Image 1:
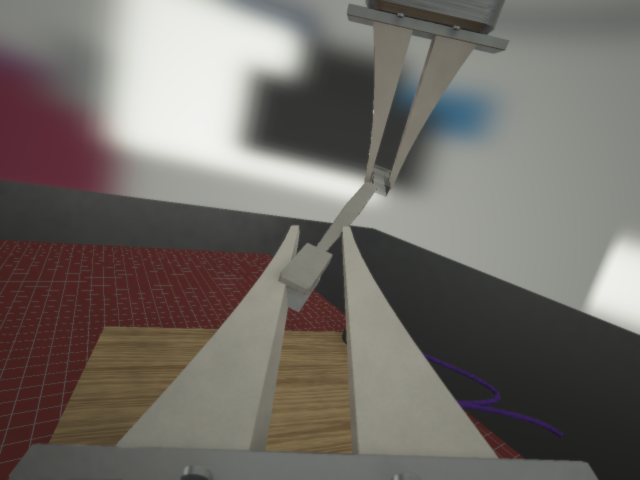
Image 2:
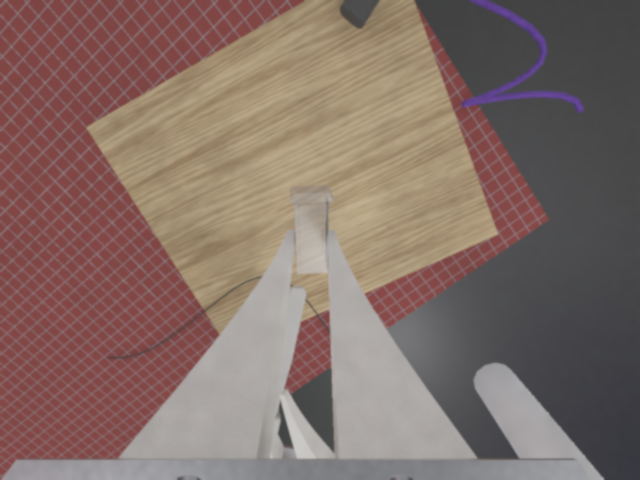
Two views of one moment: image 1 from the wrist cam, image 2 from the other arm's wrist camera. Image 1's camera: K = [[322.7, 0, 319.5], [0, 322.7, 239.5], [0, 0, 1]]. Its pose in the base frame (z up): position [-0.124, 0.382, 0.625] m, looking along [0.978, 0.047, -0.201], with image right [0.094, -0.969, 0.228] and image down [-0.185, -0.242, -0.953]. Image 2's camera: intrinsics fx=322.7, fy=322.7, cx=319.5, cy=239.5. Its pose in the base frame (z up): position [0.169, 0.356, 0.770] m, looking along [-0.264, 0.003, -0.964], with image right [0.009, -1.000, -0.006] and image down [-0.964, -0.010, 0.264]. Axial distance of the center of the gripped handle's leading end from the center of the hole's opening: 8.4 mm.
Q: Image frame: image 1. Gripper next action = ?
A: Swing the gripped handle's rear end 10° right and 4° farther from the camera, pivoting on its leading end. Shift the gripped handle 0.51 cm right and 0.57 cm farther from the camera. Then slide it straight in.
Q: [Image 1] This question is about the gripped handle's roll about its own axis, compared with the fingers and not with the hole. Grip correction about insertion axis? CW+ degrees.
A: -18°
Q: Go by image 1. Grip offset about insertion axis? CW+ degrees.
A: +18°
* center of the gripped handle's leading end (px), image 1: (371, 184)
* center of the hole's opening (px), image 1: (379, 188)
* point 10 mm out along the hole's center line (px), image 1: (379, 193)
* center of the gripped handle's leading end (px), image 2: (298, 287)
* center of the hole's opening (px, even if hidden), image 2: (311, 268)
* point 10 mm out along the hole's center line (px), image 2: (311, 284)
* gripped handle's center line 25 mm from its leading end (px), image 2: (290, 323)
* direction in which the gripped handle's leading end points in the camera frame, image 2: [0.19, -0.84, -0.51]
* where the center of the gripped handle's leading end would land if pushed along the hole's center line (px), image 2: (297, 273)
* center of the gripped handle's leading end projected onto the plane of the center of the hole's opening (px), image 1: (372, 180)
